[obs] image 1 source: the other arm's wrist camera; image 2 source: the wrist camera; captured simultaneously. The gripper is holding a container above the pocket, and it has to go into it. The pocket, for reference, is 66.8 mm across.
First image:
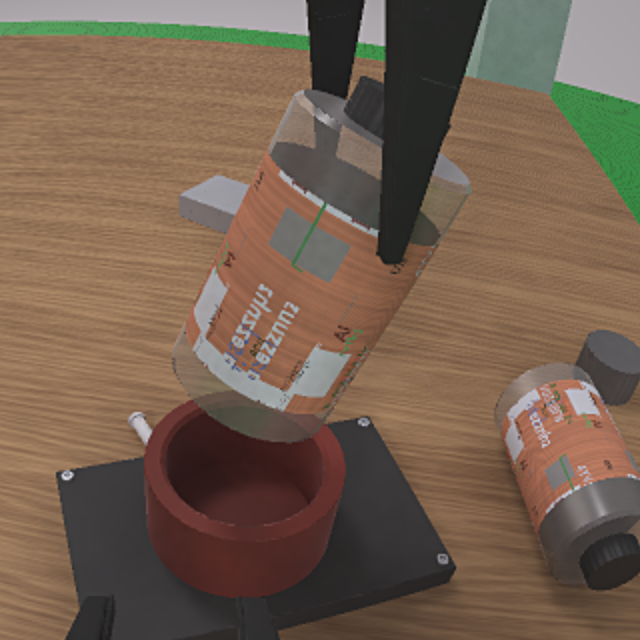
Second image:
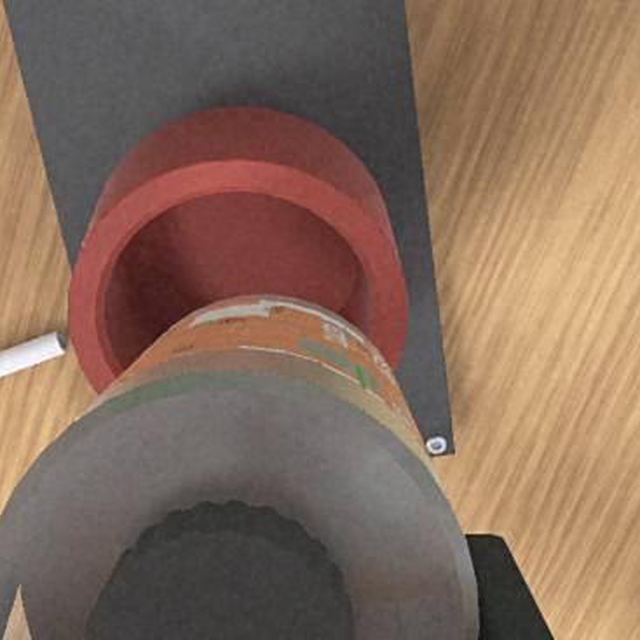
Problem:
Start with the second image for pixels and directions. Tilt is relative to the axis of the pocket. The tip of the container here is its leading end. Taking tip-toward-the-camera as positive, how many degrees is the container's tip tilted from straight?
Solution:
-21.1 degrees
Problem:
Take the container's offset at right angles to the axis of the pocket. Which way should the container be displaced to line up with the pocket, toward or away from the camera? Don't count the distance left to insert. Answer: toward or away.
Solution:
toward
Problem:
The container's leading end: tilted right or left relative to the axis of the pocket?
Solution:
right
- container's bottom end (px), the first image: [247, 385]
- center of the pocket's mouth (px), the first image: [245, 458]
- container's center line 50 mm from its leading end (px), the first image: [311, 273]
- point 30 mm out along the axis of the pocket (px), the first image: [251, 405]
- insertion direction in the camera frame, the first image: [-0.03, 0.72, 0.69]
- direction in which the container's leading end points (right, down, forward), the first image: [-0.38, 0.72, 0.58]
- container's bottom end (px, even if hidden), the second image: [263, 436]
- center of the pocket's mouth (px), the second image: [238, 319]
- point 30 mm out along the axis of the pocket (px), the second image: [235, 382]
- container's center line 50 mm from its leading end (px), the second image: [250, 502]
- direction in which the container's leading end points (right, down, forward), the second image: [0.02, -0.03, 1.00]
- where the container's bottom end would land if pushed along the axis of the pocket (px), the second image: [264, 331]
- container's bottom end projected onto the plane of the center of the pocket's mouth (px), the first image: [239, 470]
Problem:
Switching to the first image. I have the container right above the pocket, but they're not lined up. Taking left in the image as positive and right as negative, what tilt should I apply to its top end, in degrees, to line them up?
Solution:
20.1°
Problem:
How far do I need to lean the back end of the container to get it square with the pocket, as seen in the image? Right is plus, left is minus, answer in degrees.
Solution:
-20.1°
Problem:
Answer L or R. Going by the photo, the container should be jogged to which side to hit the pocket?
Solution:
R
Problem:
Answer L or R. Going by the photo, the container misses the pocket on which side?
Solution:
L
